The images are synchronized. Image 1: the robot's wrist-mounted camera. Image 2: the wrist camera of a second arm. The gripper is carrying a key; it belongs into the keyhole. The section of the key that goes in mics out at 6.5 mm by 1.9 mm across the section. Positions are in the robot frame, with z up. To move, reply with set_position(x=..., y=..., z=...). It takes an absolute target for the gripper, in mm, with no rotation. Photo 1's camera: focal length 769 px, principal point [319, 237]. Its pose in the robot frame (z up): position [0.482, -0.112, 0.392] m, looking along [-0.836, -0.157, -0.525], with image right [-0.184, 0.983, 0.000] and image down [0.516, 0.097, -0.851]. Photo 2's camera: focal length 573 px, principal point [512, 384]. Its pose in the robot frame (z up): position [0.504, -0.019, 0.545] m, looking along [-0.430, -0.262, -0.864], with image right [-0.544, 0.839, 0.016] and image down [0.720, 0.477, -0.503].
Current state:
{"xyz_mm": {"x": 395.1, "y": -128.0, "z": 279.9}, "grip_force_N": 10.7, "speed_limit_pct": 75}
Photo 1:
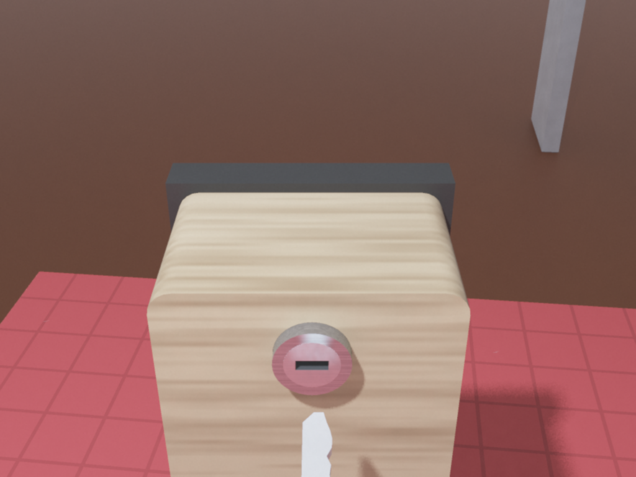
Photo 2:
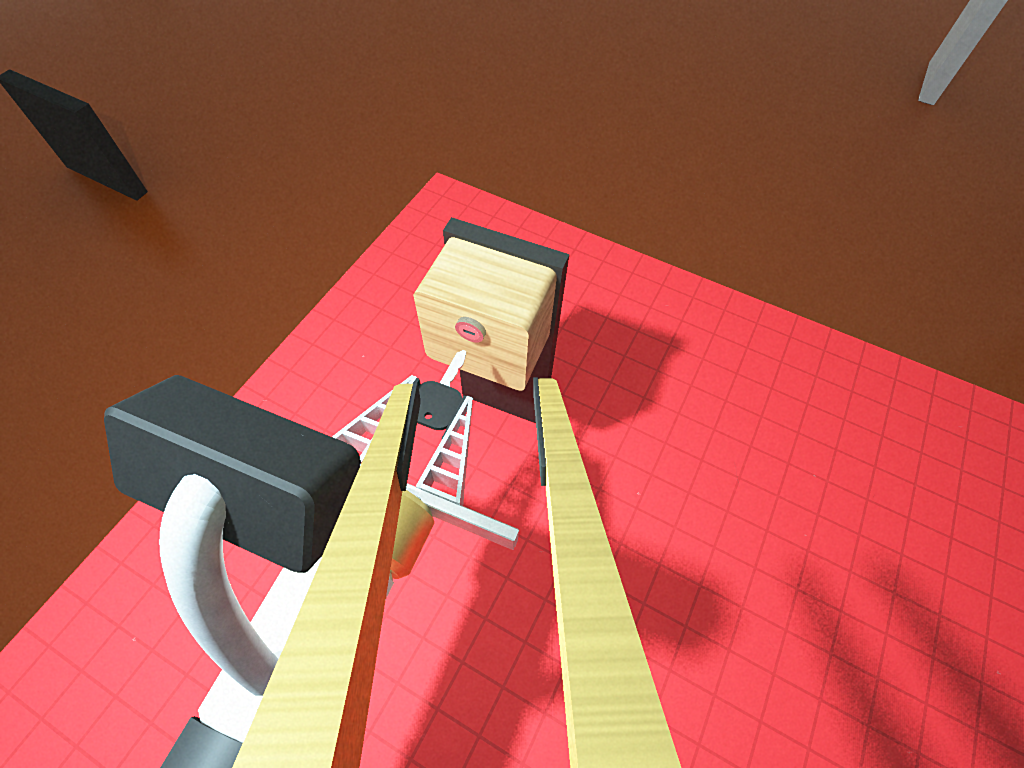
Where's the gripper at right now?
{"x": 395.1, "y": -128.0, "z": 279.9}

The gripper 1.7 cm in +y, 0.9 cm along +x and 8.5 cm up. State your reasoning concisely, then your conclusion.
Now at {"x": 395.1, "y": -128.0, "z": 279.9}
Move by {"x": 9.0, "y": 17.0, "z": 85.0}
x: 395.1 + 9.0 = 404.1
y: -128.0 + 17.0 = -111.0
z: 279.9 + 85.0 = 364.9
Answer: set_position(x=404.1, y=-111.0, z=364.9)
